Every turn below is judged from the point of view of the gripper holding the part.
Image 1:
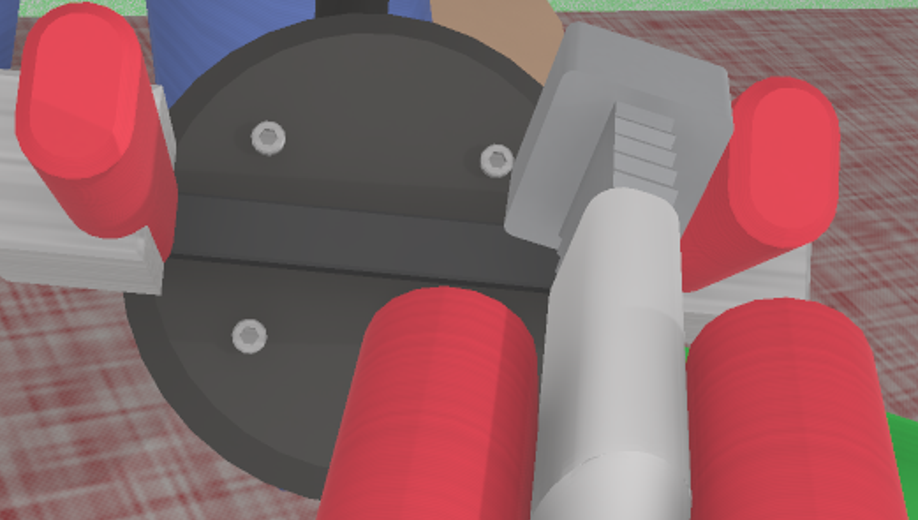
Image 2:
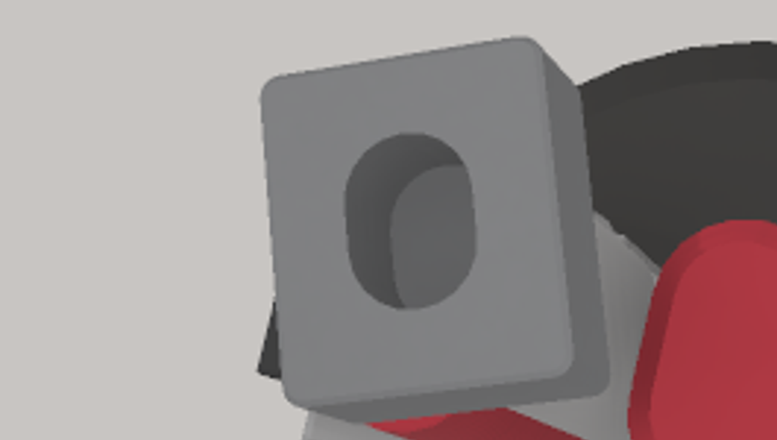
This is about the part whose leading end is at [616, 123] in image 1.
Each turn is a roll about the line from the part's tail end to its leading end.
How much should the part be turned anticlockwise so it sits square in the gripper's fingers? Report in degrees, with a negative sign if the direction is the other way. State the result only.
19
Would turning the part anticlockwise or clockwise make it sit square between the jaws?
Anticlockwise
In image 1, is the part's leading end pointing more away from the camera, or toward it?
Away
